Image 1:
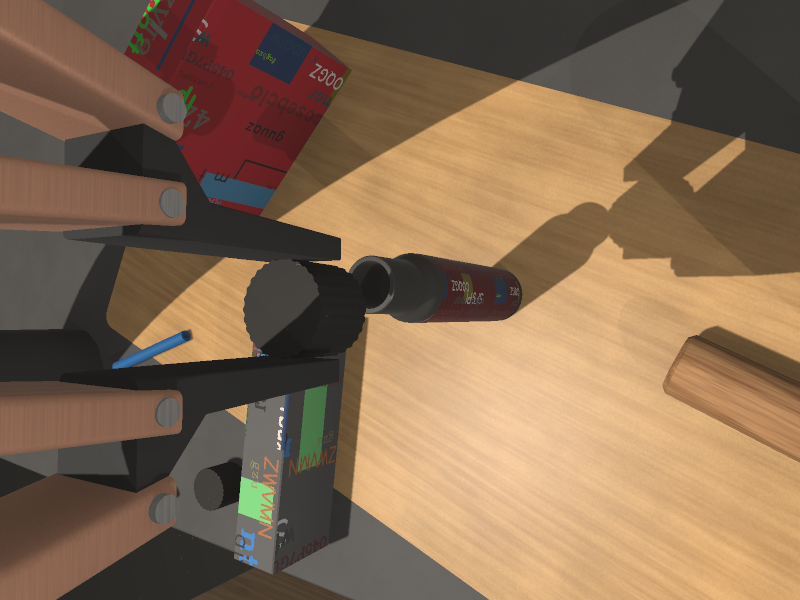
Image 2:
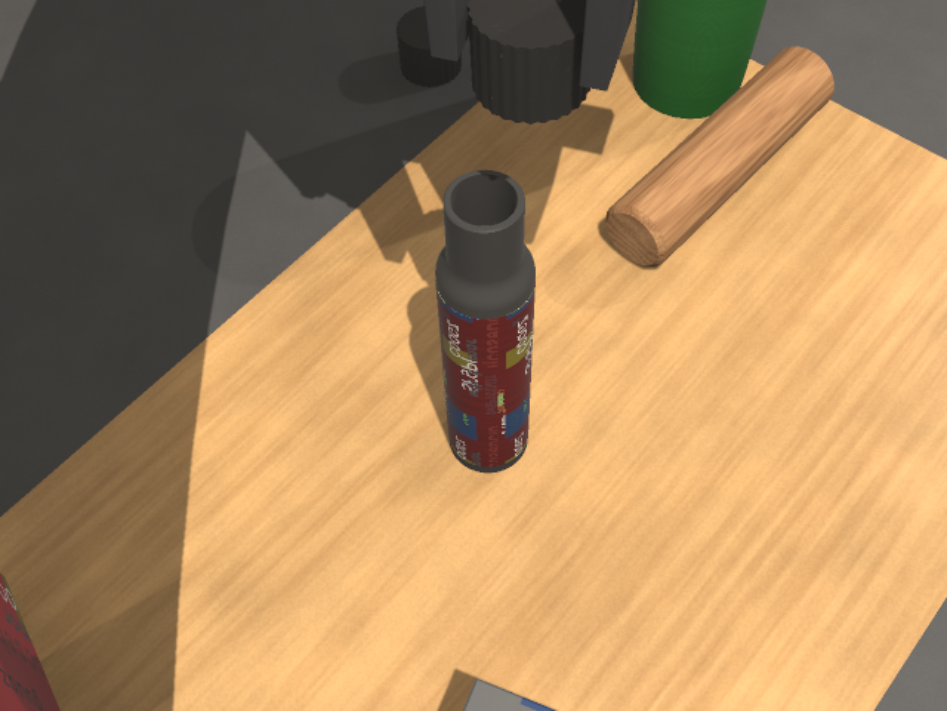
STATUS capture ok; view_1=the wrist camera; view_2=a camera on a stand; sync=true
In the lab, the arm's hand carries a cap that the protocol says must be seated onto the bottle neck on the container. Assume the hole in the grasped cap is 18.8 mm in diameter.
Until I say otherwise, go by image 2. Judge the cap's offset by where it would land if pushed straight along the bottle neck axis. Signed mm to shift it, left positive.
9.4 mm
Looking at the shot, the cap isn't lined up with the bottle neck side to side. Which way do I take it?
Left
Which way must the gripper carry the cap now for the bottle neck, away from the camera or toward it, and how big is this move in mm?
Toward the camera, 4.3 mm.
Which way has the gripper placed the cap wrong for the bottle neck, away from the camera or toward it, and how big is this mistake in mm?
Away from the camera, 4.3 mm.
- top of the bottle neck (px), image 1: (369, 284)
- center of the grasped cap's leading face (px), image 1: (327, 310)
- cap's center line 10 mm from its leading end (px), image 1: (302, 309)
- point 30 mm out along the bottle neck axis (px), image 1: (306, 279)
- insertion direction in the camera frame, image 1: [0.50, 0.02, 0.87]
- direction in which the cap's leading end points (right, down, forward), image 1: [0.50, 0.04, 0.87]
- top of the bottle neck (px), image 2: (484, 199)
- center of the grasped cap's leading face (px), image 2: (531, 80)
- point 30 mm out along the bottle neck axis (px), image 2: (482, 95)
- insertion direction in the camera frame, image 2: [0.02, 0.53, 0.85]
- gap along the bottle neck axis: 29.8 mm
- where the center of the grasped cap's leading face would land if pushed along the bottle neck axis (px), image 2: (528, 184)
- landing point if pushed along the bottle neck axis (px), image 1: (388, 311)
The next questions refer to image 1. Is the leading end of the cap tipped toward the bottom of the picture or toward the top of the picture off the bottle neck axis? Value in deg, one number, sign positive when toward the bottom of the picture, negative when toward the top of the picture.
+1
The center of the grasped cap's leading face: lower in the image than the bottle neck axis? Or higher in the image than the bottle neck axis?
lower
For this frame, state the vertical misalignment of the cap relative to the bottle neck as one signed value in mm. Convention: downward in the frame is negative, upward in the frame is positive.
-7.6 mm
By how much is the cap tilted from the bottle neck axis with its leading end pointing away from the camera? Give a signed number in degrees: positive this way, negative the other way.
0
